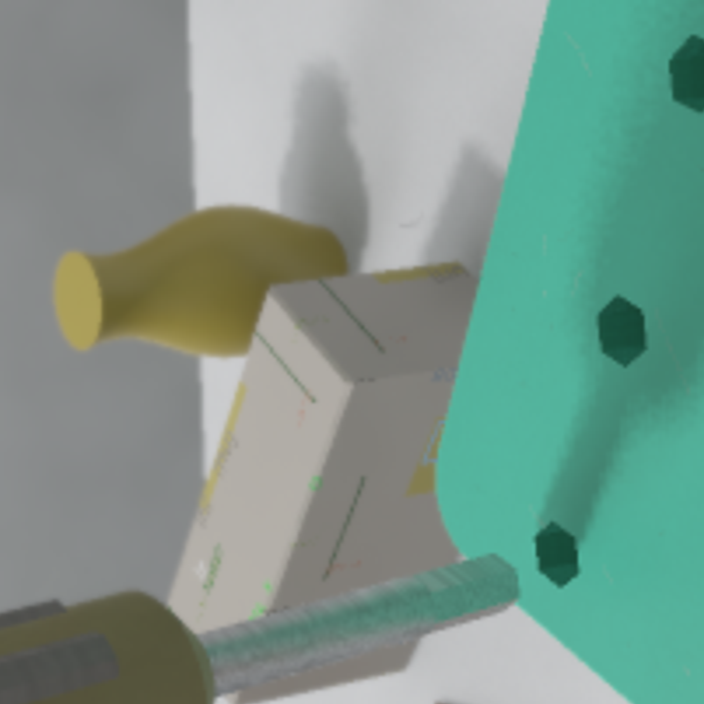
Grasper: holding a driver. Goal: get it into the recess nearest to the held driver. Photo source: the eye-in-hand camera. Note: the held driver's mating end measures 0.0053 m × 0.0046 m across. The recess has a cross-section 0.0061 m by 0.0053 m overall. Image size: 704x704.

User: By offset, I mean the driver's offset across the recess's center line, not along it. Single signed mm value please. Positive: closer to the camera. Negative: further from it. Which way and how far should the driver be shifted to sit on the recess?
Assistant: 1.7

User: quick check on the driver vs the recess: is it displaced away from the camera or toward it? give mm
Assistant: away from the camera, 1.7 mm

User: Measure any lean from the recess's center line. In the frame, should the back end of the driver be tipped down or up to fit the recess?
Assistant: up

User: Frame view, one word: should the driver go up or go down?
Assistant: up

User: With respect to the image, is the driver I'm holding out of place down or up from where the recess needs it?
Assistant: down

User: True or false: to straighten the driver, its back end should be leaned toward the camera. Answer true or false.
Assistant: false

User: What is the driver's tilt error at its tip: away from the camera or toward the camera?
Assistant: The tip is off by 4° away from the camera.

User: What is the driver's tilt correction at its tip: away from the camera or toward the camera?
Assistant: The tip needs 4° toward the camera.
